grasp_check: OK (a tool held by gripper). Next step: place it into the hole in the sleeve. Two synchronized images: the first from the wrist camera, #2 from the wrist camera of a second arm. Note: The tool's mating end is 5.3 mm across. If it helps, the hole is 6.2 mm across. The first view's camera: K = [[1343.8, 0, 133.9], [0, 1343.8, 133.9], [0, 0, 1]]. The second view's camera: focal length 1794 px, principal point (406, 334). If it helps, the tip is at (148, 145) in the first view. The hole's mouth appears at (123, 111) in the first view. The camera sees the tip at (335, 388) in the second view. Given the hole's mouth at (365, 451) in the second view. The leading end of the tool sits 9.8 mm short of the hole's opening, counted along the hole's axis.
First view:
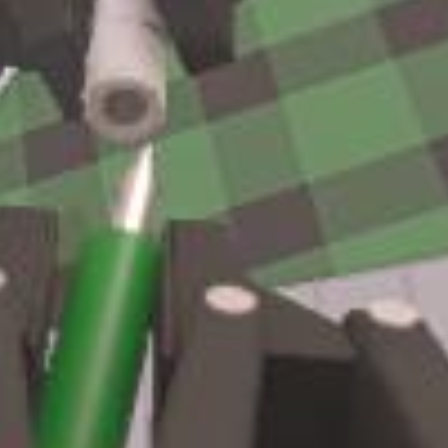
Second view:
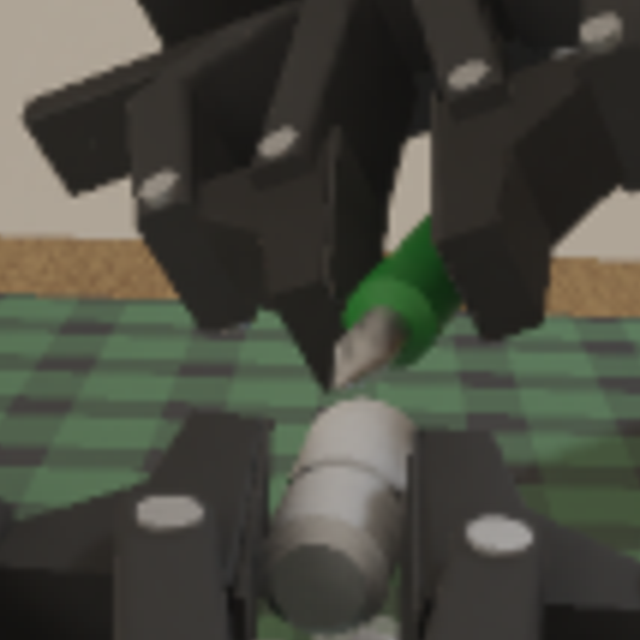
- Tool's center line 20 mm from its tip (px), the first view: (118, 270)
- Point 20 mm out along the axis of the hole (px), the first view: (114, 220)
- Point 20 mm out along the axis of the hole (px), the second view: (396, 365)
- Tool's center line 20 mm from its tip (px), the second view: (394, 317)
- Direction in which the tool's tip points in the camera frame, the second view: [-0.27, 0.34, -0.90]
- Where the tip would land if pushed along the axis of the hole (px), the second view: (317, 431)
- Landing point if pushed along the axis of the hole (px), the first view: (151, 94)
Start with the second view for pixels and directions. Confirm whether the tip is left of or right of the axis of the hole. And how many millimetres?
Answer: 4.6 mm left
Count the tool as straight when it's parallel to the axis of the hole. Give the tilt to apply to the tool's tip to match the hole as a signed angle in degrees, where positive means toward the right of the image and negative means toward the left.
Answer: +8°
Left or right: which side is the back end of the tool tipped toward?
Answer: Right
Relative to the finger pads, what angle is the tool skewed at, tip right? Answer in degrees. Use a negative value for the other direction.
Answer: -7
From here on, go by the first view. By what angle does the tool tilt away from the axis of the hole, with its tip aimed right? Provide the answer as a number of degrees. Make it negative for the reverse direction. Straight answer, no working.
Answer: 7
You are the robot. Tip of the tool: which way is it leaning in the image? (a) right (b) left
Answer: a
